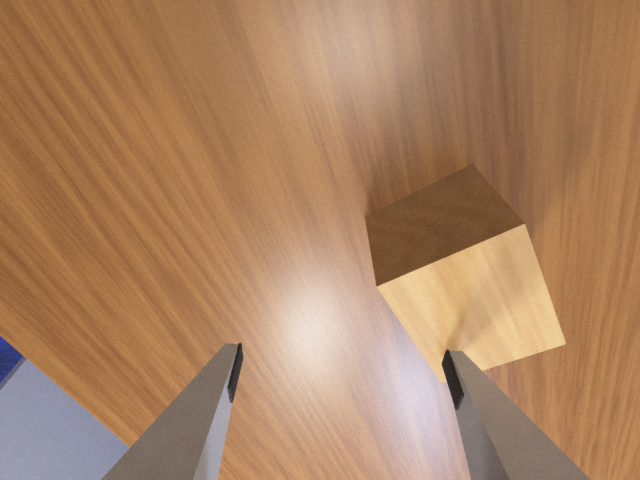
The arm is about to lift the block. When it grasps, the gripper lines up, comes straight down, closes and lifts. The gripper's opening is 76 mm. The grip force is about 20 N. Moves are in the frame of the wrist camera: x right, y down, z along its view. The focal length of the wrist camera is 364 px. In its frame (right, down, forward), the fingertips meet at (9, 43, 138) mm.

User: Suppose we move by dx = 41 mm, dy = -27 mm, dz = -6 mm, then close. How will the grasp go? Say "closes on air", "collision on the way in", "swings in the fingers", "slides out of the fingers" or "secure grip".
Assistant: secure grip

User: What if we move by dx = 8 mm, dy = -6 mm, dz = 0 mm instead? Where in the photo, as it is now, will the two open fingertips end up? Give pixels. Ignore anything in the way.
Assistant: (263, 334) and (464, 340)
